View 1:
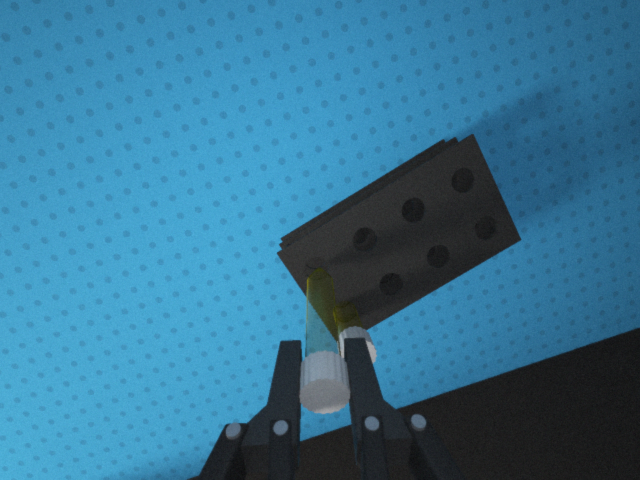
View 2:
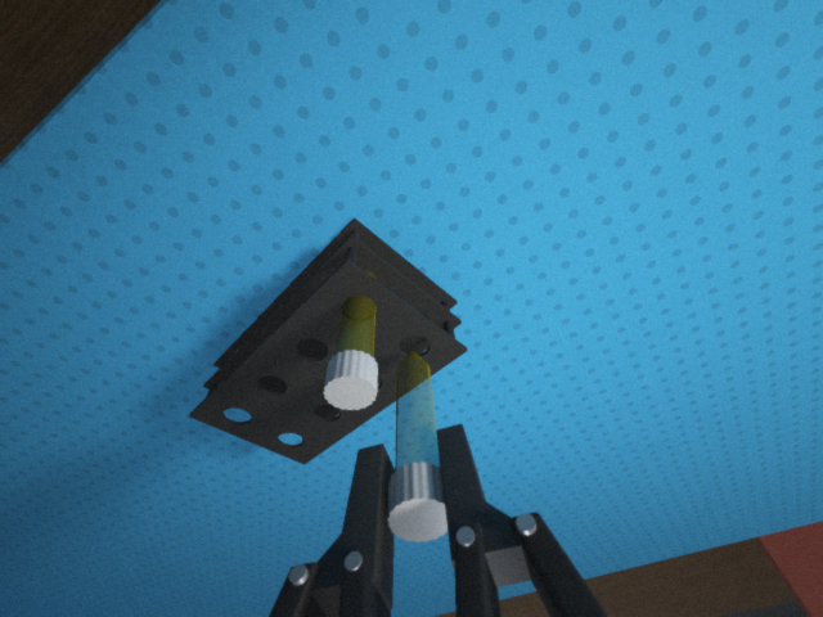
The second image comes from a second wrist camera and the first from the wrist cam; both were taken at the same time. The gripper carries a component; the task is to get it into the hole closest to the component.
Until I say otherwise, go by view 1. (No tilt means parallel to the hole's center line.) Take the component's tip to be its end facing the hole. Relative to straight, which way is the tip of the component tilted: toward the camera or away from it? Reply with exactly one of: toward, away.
toward
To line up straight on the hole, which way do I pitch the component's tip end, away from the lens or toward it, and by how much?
Away from the lens, 12°
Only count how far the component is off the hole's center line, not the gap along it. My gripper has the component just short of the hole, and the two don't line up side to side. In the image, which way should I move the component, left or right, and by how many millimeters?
Left, 1.6 mm
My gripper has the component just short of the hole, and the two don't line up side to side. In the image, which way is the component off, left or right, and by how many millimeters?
Right, 1.6 mm
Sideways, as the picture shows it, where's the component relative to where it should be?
Too far right
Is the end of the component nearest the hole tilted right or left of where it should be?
right
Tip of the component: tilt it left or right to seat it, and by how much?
Left by 4°
